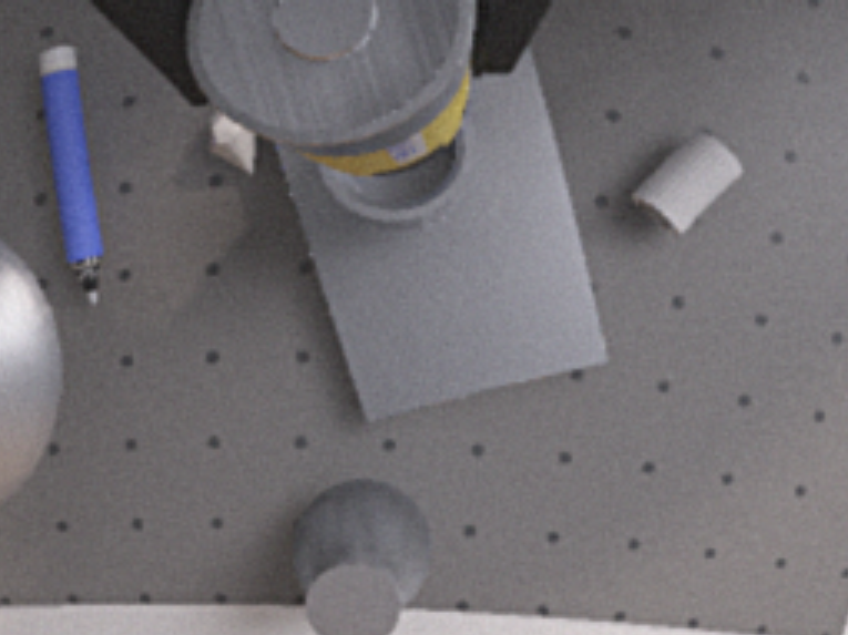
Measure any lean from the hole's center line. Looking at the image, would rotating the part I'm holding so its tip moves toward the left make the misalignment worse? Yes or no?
No
